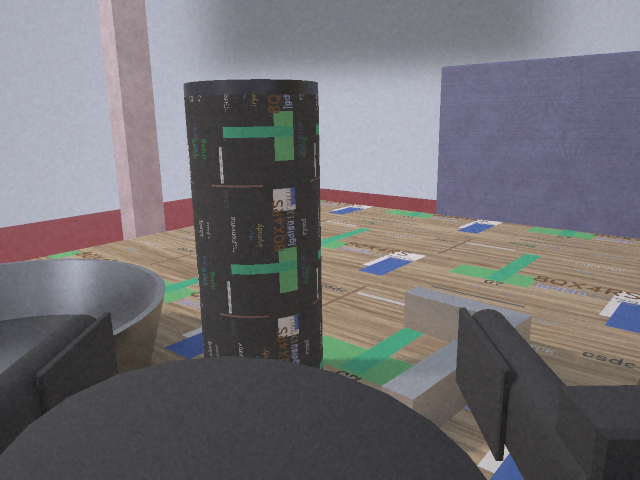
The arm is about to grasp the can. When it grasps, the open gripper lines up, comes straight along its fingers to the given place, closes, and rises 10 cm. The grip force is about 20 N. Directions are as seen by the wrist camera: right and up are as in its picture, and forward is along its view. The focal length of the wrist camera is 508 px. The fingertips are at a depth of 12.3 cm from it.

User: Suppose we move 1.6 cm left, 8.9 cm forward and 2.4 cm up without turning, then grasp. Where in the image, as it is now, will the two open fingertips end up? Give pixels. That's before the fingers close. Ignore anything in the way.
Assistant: [162, 245] and [360, 242]

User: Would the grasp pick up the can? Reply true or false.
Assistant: true

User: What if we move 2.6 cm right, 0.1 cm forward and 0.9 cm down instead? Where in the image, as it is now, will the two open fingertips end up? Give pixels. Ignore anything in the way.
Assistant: [224, 383] and [562, 380]

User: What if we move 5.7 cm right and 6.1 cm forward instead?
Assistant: [340, 312] and [569, 309]
